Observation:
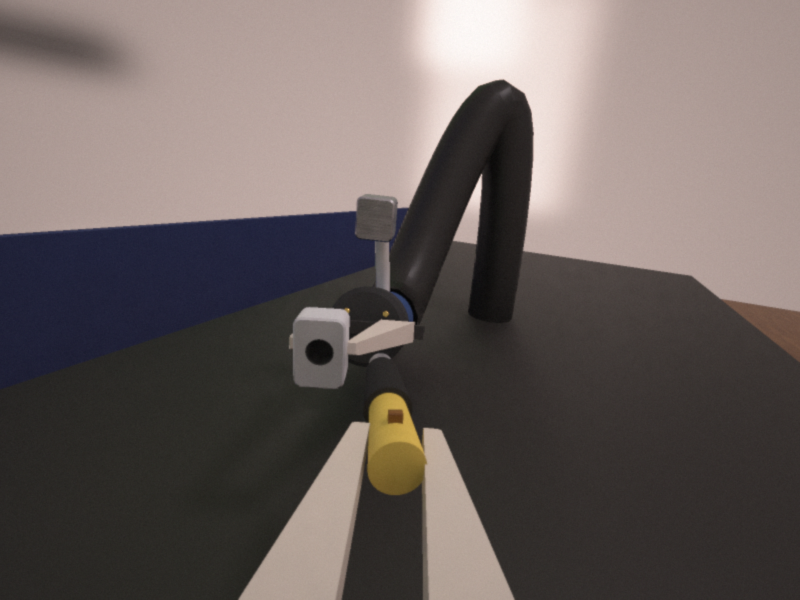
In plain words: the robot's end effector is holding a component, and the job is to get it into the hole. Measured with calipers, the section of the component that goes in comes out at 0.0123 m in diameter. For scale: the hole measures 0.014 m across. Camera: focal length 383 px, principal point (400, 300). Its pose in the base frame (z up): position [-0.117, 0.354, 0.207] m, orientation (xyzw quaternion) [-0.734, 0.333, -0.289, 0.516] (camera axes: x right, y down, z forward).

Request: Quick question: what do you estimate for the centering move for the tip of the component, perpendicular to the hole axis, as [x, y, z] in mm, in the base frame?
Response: [-20.6, 26.0, 2.8]
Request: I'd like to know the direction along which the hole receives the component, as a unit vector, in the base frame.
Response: [0.78, 0.62, -0.02]
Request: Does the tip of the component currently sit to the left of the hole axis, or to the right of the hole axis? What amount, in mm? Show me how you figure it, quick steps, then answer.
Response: Tip at (380, 362), hole at (319, 352)
Gap along the axis ≈ 2.1 mm
Pushed straight in, it lands at (380, 361)
Its miss has a component of 61.1 px right
Scale that way ≈ 1.85 px/mm
Offset = 61.1 / 1.85 = 33.0 mm
Final answer: 33.0 mm right
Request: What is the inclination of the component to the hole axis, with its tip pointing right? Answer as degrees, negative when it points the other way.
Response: -4
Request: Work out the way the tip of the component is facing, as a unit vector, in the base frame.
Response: [0.72, 0.69, -0.10]
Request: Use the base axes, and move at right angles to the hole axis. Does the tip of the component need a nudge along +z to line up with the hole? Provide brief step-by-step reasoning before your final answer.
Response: Move right ≈ -33.1 mm, along [0.61, -0.77, -0.18]
Move to the far side ≈ 3.4 mm, along [-0.13, 0.13, -0.98]
z: -33.1 × -0.18 + 3.4 × -0.98 = 2.6 mm
Final answer: yes
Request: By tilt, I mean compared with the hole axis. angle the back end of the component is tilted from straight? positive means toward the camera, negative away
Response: +6°
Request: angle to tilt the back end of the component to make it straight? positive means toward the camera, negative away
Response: -6°
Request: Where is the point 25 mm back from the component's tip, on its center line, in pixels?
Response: (383, 382)
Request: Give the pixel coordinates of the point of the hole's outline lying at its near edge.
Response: (322, 340)
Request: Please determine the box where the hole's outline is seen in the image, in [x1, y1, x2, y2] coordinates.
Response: [306, 340, 332, 364]
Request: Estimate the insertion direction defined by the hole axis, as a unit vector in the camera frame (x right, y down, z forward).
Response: [-0.02, -0.28, 0.96]
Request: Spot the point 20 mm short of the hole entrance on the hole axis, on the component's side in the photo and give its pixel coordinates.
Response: (311, 369)
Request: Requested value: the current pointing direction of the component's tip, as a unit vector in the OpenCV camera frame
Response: [-0.11, -0.21, 0.97]
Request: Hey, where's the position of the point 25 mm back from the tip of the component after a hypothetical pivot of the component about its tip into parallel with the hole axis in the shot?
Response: (378, 385)
